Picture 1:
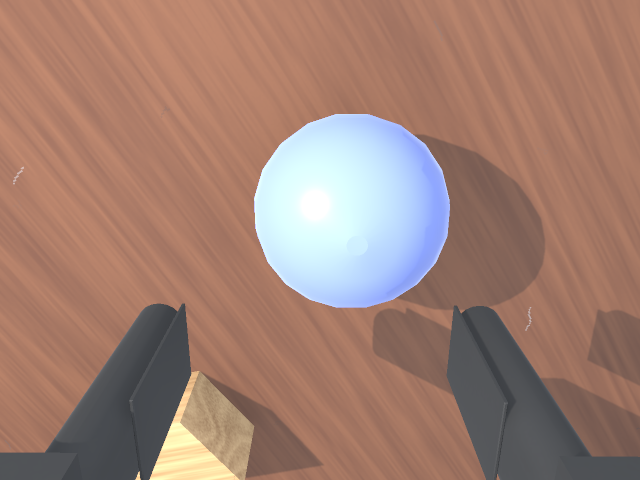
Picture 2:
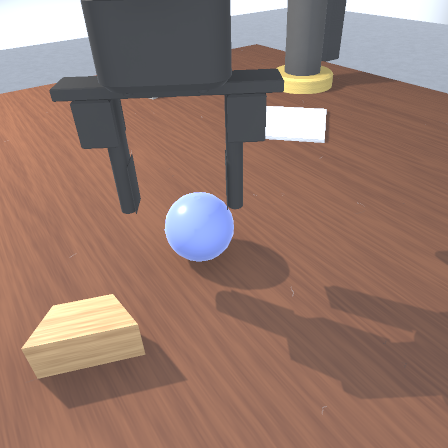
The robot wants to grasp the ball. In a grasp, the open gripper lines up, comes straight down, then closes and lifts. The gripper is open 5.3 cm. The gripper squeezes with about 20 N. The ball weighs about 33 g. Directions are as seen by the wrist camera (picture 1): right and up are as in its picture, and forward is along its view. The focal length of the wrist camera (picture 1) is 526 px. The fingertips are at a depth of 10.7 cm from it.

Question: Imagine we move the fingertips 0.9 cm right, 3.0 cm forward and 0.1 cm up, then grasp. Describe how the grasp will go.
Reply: A finger catches its edge, and pushes it aside.

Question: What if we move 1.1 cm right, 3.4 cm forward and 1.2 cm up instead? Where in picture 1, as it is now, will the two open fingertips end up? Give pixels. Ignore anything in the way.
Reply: (262, 271) and (460, 273)

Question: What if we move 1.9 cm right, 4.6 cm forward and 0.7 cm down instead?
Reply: (294, 333) and (476, 335)

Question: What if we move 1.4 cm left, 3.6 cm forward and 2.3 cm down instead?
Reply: (171, 401) and (367, 402)
